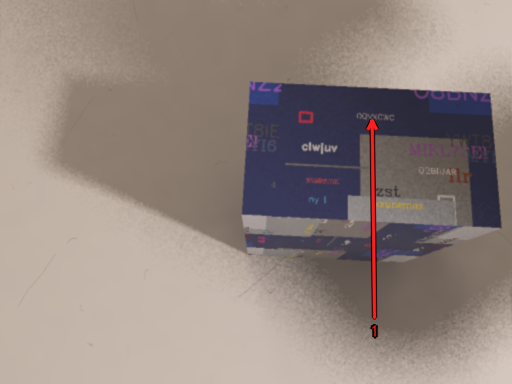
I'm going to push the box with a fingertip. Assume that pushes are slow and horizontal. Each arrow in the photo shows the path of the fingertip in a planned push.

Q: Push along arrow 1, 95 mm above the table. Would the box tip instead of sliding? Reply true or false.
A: true

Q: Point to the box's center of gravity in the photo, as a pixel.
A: [342, 191]
